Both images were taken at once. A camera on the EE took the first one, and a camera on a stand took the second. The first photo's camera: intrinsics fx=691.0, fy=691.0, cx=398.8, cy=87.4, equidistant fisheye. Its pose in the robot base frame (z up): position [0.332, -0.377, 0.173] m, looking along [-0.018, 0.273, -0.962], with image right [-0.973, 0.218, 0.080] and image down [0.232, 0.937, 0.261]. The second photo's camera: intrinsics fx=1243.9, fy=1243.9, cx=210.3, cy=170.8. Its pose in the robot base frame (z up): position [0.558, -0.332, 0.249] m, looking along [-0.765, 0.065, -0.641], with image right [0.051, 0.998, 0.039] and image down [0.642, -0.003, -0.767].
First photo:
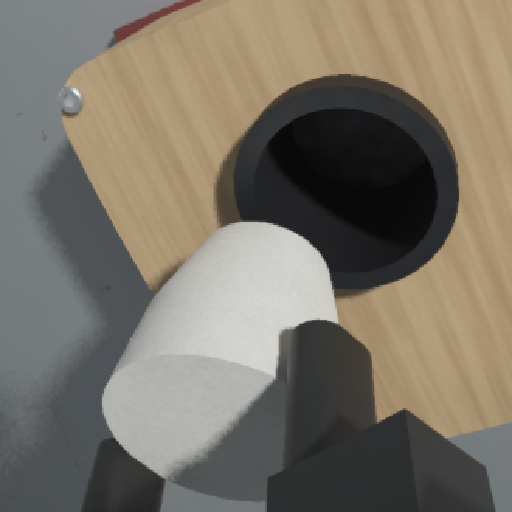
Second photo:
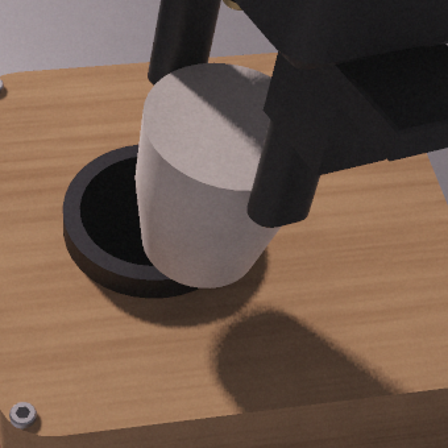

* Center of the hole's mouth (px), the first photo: [344, 195]
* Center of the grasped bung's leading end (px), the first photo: [261, 277]
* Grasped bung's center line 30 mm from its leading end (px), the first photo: [227, 403]
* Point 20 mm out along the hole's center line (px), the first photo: [329, 252]
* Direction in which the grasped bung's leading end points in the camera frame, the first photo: [0.02, -0.41, 0.91]
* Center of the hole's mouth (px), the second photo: [153, 208]
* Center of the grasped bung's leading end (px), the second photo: [199, 241]
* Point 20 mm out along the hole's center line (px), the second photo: [155, 148]
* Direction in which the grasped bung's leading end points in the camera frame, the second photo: [-0.18, 0.67, 0.72]
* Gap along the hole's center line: 8.8 mm
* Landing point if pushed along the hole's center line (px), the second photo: [197, 267]
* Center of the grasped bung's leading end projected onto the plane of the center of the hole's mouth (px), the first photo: [271, 252]

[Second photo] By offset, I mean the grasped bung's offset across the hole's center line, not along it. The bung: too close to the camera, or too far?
Too close

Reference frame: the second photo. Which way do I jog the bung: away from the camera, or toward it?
away

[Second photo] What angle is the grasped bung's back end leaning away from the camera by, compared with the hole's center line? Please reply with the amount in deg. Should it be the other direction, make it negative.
1

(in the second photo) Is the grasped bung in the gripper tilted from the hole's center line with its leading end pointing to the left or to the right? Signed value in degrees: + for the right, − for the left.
-7
